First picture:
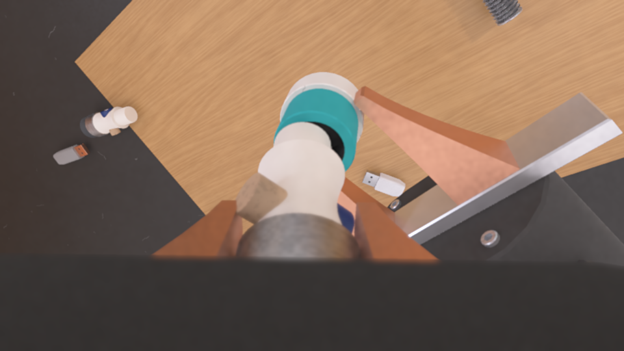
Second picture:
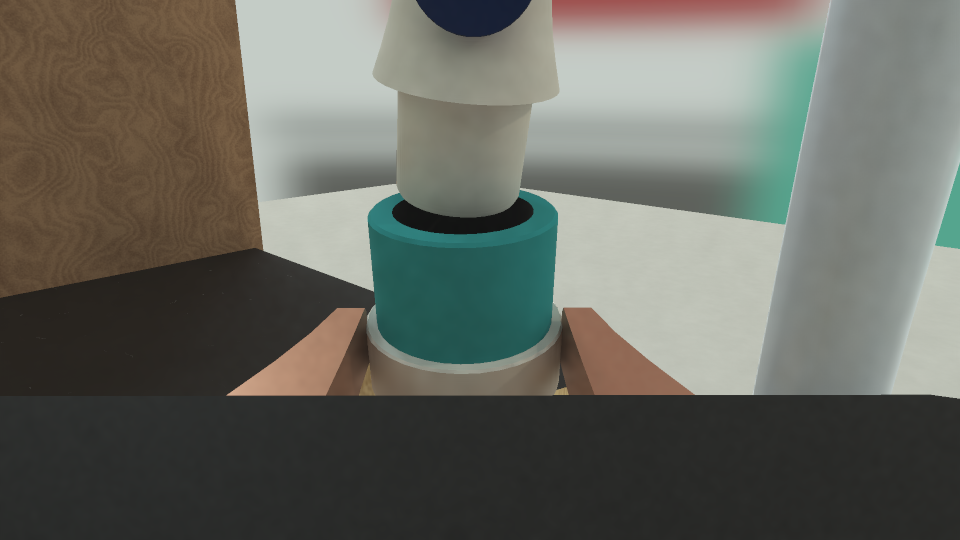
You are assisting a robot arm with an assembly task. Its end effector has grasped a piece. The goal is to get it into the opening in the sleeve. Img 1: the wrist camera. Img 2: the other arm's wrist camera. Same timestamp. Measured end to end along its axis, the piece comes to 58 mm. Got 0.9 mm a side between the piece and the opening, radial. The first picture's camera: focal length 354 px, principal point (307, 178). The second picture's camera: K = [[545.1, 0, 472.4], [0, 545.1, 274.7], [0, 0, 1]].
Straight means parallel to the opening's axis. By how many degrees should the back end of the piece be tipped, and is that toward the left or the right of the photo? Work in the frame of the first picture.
9°, toward the left.

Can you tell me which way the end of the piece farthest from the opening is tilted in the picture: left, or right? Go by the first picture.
Right

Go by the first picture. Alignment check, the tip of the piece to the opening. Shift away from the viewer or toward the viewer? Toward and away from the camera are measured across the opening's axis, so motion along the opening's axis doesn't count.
away
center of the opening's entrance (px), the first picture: (313, 149)
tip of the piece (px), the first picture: (302, 146)
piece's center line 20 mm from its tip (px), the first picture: (300, 193)
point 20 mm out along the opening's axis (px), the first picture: (301, 194)
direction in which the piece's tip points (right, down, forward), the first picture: [0.01, -0.61, 0.79]
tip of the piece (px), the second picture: (457, 191)
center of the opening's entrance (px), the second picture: (463, 209)
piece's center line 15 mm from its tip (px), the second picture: (467, 67)
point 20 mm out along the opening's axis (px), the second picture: (460, 29)
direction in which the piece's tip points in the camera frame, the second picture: [-0.09, 0.84, 0.53]
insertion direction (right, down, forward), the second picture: [0.01, 0.90, 0.43]
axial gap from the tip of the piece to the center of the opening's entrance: 1 mm
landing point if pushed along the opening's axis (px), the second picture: (457, 201)
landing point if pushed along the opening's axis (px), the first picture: (303, 143)
